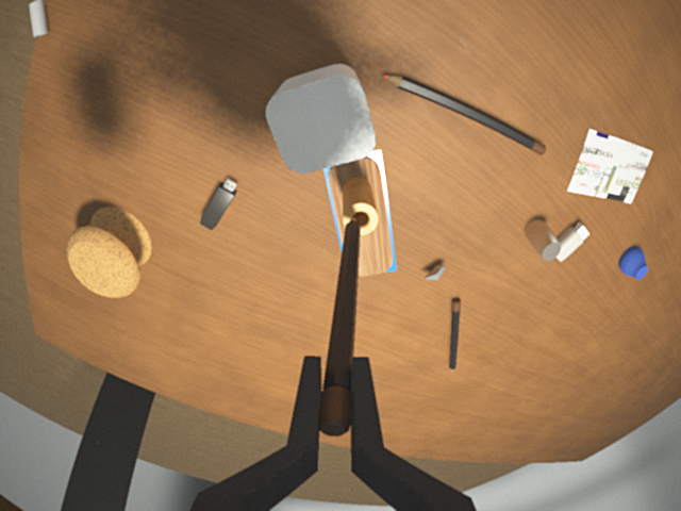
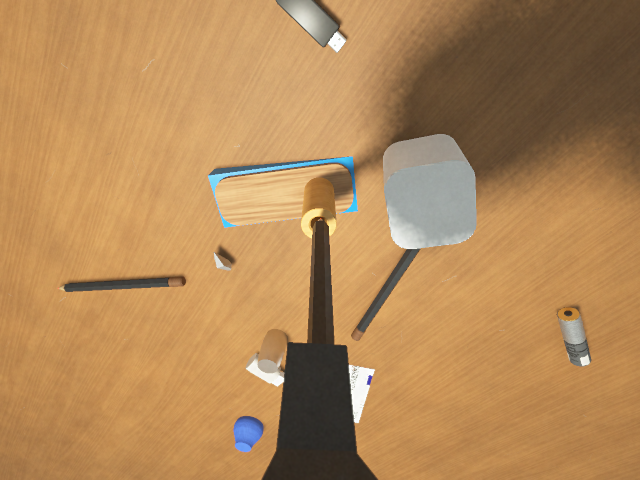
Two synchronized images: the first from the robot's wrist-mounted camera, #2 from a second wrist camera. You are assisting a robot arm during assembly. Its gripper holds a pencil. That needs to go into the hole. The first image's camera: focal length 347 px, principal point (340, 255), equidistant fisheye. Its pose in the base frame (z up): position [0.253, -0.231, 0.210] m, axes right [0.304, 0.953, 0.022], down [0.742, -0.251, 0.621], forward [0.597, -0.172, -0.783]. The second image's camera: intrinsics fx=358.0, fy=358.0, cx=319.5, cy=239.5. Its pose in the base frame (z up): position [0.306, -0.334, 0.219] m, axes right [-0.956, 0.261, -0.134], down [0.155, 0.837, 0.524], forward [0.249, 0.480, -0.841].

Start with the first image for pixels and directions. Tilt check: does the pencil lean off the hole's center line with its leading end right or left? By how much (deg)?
4 degrees right
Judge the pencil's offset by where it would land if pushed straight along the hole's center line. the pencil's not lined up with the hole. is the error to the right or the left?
to the left
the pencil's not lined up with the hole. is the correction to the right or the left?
to the right
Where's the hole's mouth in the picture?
(360, 219)
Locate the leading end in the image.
(353, 218)
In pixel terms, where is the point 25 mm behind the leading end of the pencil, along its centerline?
(351, 240)
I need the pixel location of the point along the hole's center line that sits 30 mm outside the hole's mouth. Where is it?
(363, 247)
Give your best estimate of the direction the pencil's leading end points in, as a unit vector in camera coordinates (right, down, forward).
[0.07, -0.51, 0.85]
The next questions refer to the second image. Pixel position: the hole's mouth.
(318, 224)
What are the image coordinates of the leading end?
(320, 219)
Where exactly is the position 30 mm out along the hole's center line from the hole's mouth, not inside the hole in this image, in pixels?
(318, 255)
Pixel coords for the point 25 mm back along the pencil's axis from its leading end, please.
(320, 240)
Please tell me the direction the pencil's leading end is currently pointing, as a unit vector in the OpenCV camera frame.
[0.00, -0.45, 0.89]
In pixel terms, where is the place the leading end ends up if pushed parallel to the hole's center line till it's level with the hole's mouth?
(320, 218)
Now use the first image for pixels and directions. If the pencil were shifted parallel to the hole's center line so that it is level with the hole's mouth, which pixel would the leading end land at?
(353, 218)
